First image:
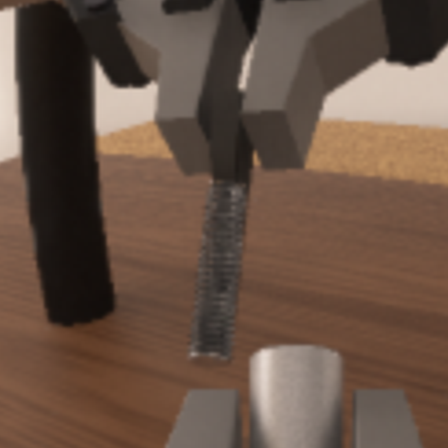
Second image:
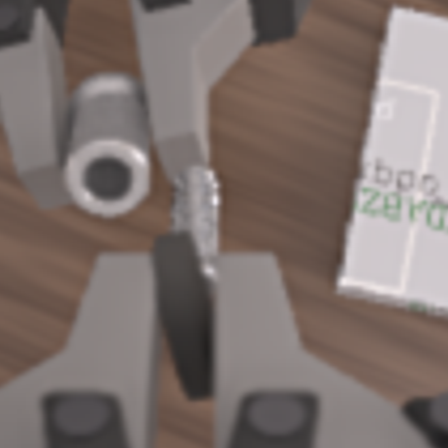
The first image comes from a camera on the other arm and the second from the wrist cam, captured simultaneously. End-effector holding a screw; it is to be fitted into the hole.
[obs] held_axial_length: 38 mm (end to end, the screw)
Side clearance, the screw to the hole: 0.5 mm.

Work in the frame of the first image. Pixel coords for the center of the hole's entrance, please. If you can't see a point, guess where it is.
[296, 357]
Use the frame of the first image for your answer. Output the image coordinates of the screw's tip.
[209, 362]
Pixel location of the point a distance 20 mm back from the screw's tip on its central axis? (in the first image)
[225, 218]
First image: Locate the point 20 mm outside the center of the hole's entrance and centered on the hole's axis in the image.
[298, 209]
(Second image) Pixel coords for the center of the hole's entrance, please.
[107, 180]
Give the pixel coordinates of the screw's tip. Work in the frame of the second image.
[194, 185]
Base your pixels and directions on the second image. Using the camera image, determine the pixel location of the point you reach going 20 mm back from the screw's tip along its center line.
[191, 263]
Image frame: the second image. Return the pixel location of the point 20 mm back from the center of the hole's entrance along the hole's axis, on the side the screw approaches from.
[102, 257]
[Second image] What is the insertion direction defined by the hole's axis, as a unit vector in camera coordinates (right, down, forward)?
[-0.08, -0.53, 0.85]
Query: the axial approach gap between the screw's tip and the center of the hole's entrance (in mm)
0.3
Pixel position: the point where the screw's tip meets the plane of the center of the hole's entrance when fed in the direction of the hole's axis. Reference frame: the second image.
[194, 184]
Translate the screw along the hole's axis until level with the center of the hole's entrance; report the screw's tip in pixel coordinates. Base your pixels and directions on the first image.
[209, 364]
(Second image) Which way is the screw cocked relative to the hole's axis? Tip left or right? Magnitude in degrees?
4 degrees right
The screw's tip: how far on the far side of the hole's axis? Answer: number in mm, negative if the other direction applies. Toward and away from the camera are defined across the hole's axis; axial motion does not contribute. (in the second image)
0.8
